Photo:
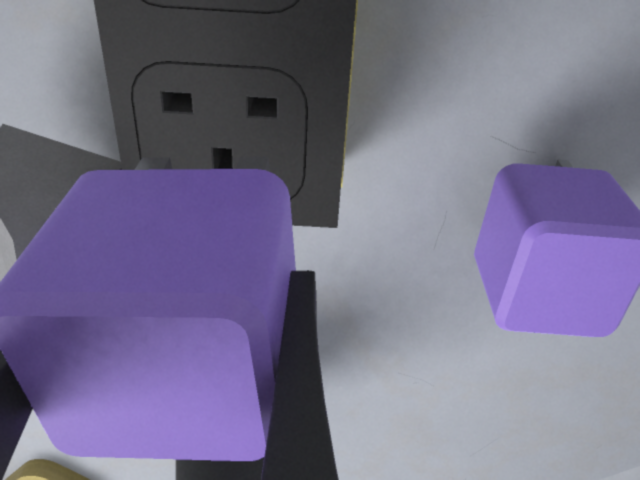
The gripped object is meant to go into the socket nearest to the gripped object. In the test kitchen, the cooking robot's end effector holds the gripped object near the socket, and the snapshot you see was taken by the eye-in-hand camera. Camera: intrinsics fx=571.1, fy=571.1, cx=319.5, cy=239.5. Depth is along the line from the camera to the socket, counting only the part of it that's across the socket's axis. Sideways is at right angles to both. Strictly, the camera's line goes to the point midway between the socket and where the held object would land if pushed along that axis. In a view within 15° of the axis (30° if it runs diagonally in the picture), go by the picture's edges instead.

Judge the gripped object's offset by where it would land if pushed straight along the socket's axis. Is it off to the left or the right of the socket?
right
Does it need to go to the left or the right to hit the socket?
left
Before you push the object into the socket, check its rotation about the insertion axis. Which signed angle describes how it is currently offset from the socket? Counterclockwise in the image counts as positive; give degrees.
+5°
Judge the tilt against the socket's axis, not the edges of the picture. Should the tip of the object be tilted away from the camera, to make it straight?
Yes
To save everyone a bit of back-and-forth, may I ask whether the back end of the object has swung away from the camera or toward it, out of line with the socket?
Away
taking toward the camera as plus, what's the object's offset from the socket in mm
-1.8 mm
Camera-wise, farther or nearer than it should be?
Farther
